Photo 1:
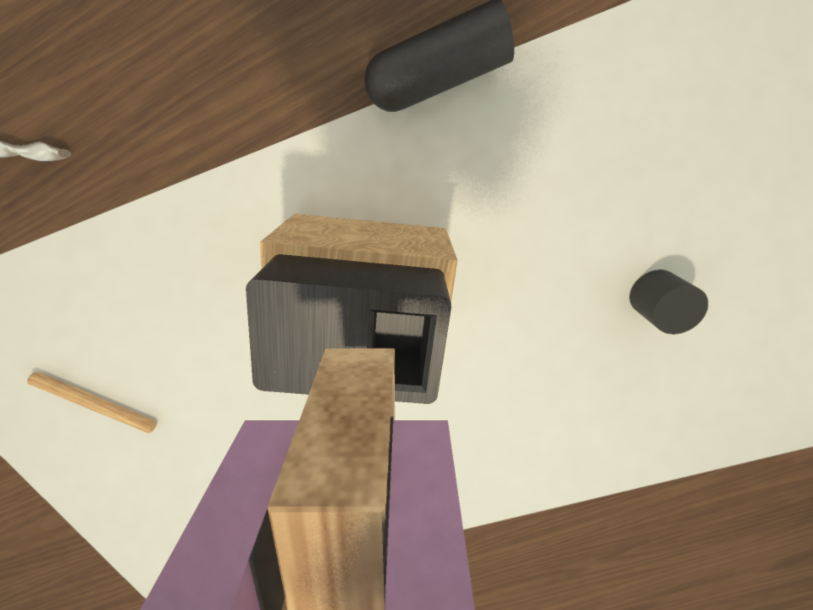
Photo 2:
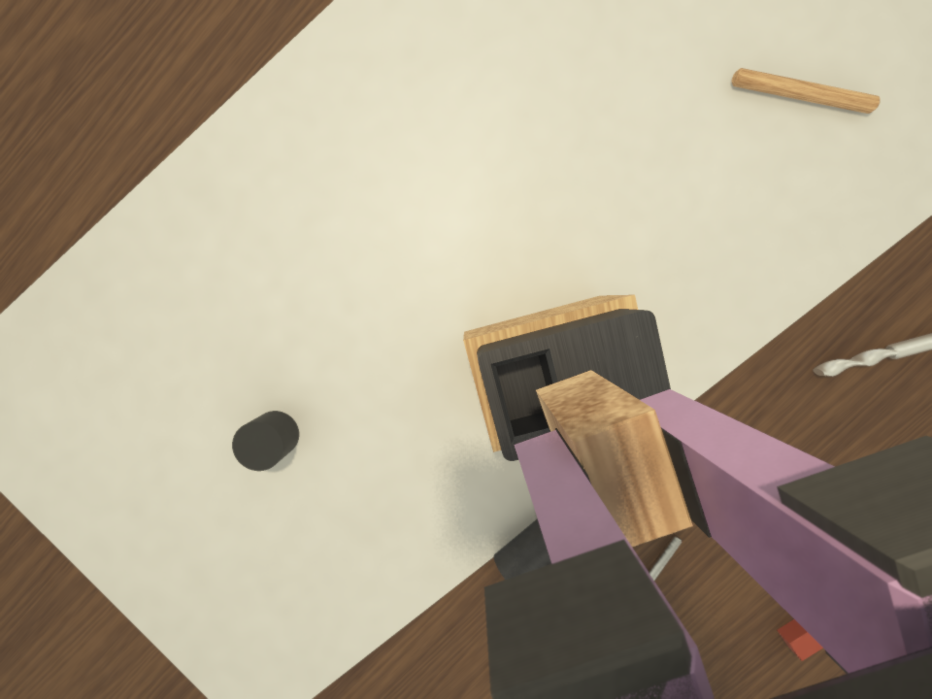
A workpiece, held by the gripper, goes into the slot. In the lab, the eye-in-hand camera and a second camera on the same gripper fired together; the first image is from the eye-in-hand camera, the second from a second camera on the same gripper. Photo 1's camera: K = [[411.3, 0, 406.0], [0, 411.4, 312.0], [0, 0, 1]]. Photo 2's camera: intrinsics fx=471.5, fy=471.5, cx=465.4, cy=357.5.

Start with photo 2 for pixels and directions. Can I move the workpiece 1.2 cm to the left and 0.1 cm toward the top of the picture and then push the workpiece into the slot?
Not yet. Turn the workpiece 6° clockwise, as seen from its rear end. Then make that move, and guide it straight in.
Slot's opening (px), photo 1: (399, 353)
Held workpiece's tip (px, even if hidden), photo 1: (362, 390)
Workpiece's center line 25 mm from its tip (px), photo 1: (352, 445)
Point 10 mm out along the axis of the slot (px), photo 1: (398, 366)
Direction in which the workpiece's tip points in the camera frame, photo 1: [0.00, -0.41, 0.91]
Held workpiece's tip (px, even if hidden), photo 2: (576, 419)
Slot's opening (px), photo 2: (530, 396)
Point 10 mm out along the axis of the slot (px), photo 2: (533, 401)
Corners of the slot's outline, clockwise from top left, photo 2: (496, 367), (546, 354), (563, 425), (514, 438)
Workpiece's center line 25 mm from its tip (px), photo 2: (595, 441)
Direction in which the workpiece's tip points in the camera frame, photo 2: [0.00, -0.14, 0.99]
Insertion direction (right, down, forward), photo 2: [0.00, -0.13, 0.99]
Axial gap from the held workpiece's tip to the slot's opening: 3.3 cm
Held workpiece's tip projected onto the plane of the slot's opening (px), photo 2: (559, 400)
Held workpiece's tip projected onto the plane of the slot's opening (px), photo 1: (370, 340)
